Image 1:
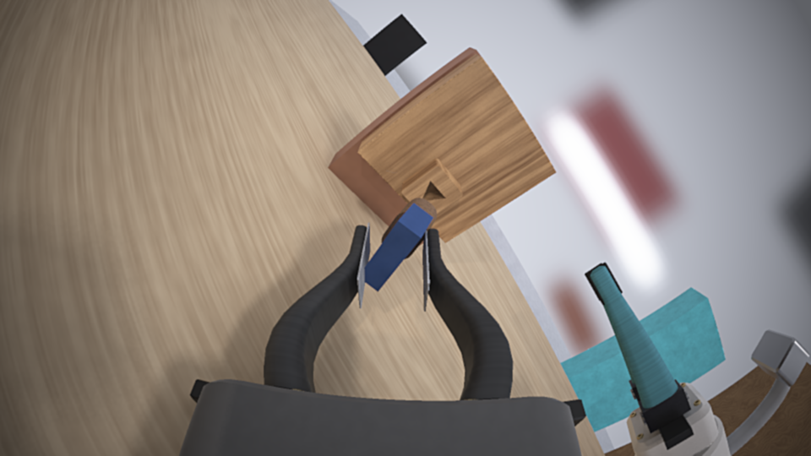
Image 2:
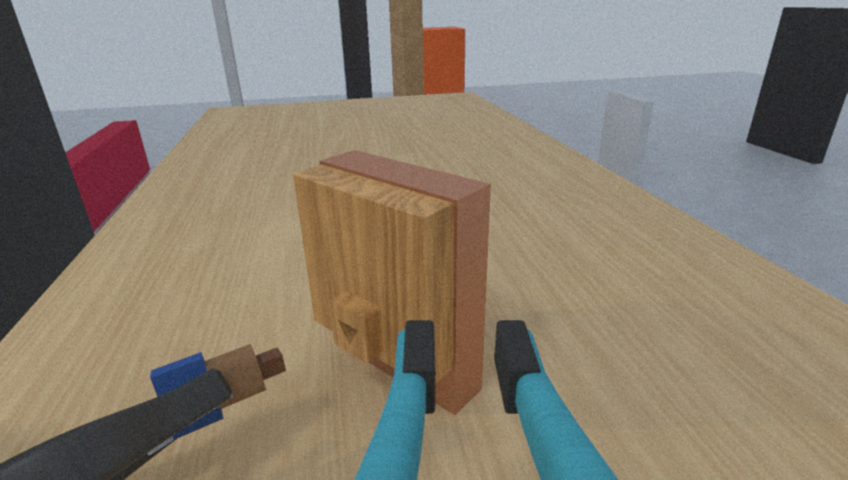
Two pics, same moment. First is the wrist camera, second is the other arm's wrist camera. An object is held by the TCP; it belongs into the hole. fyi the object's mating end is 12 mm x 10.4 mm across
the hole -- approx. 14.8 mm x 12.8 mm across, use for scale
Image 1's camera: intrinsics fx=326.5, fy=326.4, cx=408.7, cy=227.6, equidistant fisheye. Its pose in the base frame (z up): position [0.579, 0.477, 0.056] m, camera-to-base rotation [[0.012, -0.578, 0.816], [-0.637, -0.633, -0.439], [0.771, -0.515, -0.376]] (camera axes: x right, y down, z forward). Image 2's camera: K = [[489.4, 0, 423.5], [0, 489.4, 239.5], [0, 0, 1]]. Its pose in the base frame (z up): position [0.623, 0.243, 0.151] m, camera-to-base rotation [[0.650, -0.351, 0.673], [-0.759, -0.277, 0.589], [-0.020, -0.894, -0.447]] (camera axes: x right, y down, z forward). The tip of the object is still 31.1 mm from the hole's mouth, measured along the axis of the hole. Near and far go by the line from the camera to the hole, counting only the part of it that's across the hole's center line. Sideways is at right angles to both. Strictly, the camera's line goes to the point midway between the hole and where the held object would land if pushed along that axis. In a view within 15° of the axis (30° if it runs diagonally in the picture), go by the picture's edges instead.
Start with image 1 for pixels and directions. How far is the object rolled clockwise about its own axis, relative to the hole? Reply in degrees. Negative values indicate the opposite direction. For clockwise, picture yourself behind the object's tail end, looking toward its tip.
-18
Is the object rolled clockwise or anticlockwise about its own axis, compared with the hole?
anticlockwise
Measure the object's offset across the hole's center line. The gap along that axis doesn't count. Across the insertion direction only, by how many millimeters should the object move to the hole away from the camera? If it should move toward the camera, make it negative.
+7.6 mm
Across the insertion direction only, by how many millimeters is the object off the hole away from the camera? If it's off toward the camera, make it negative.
-7.6 mm
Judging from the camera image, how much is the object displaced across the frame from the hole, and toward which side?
6.4 mm toward the left
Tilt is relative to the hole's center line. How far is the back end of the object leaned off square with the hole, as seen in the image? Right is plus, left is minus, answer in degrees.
-14°
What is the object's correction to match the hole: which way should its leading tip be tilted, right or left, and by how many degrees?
Left, 14 degrees
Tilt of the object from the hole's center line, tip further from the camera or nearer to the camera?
further
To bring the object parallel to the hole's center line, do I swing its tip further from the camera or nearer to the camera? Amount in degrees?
14° nearer
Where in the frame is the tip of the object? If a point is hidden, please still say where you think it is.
[421, 212]
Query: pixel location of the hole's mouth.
[432, 193]
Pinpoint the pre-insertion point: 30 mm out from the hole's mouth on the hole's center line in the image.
[435, 223]
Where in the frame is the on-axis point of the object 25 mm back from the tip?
[407, 231]
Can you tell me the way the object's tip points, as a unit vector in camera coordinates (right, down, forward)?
[0.27, -0.36, 0.89]
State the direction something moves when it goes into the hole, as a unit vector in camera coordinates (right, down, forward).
[0.01, -0.58, 0.82]
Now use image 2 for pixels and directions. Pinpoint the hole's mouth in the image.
[348, 331]
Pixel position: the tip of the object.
[282, 357]
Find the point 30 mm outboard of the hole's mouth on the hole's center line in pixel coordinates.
[297, 363]
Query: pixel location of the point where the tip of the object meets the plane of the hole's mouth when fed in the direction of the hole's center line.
[334, 325]
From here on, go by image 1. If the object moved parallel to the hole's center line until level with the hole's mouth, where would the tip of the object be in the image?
[420, 182]
